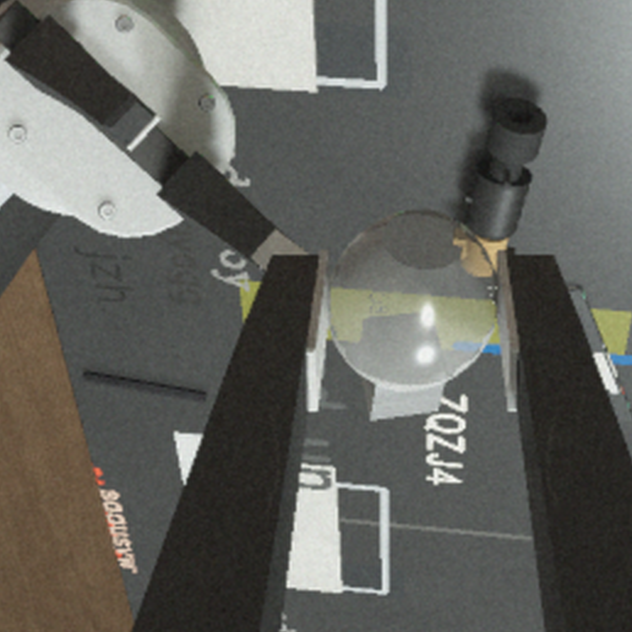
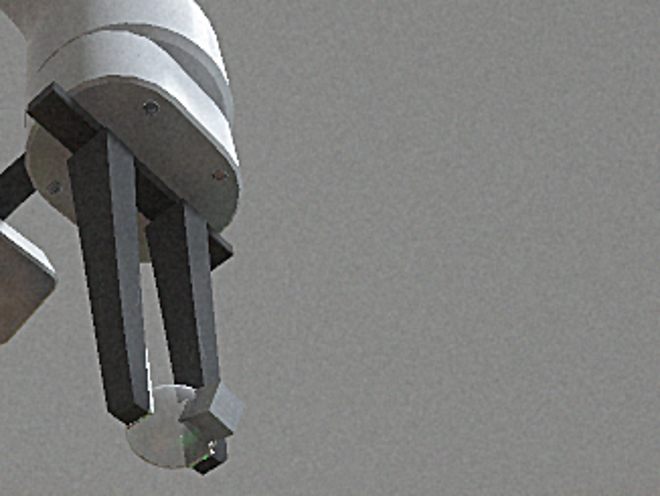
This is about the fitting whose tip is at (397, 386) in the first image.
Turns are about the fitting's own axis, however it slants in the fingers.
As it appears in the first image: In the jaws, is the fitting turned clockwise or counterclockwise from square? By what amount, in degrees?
12° counterclockwise
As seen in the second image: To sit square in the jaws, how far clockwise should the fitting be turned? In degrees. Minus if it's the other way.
-12
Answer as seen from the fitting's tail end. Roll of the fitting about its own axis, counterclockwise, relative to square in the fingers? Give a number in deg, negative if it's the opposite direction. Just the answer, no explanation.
+12
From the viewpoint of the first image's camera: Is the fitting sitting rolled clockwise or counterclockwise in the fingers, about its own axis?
counterclockwise
